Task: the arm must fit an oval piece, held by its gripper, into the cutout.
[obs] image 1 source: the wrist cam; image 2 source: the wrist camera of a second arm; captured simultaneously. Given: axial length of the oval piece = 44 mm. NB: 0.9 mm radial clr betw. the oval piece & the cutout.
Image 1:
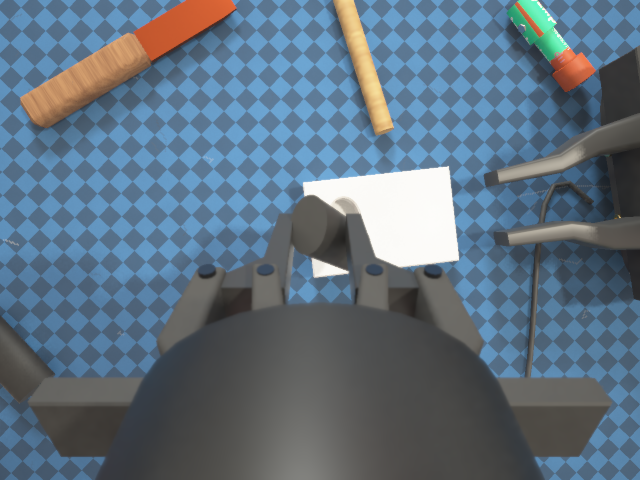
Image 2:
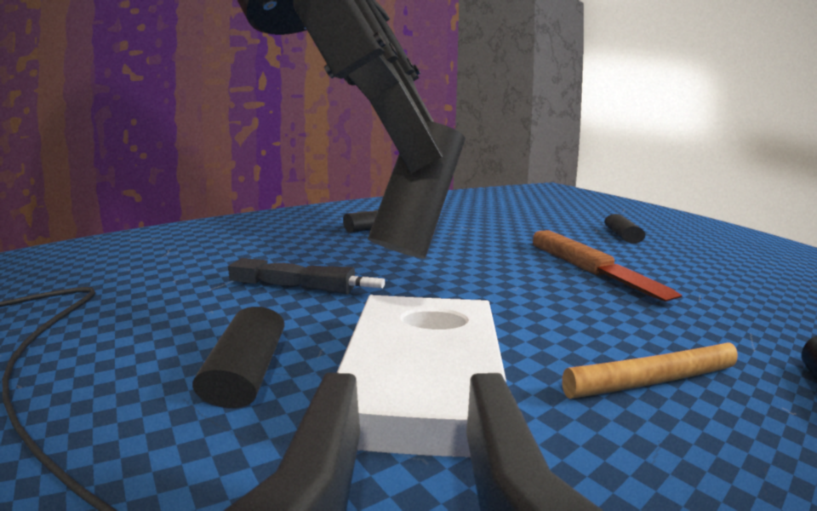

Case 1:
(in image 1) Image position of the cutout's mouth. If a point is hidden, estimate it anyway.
[344, 220]
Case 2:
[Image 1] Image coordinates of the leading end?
[356, 249]
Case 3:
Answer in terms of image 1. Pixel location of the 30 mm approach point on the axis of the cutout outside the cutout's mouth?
[351, 217]
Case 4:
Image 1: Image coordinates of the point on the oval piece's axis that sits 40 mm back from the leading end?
[313, 226]
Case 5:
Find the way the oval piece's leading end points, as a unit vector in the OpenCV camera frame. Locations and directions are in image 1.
[0.44, 0.21, 0.87]
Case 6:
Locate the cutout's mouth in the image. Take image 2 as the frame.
[434, 318]
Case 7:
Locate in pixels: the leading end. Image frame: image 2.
[396, 248]
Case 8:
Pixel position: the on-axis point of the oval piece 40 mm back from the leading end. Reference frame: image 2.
[434, 140]
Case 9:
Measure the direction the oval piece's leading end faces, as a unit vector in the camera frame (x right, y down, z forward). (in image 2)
[-0.32, 0.94, -0.14]
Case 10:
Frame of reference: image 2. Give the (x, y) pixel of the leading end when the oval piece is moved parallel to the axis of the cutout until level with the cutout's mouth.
[395, 317]
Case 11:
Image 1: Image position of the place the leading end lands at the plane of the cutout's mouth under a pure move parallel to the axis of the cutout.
[349, 247]
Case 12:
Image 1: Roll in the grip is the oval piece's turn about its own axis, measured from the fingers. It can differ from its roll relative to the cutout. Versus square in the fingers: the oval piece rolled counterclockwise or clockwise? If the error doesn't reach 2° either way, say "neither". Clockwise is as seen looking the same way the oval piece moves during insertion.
Clockwise
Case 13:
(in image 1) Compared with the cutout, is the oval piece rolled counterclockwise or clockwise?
Clockwise
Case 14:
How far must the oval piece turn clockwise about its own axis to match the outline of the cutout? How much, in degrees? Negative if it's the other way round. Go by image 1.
-8
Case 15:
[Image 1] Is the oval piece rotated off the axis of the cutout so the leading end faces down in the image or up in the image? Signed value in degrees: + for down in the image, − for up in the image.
13
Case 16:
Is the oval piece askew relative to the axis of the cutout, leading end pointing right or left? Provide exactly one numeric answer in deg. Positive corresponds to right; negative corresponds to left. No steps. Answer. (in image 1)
28
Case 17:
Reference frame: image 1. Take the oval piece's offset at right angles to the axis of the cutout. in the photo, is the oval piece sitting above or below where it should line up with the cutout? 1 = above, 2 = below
2
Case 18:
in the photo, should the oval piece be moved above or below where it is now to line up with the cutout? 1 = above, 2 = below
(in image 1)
1
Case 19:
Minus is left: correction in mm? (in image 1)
-2.4 mm
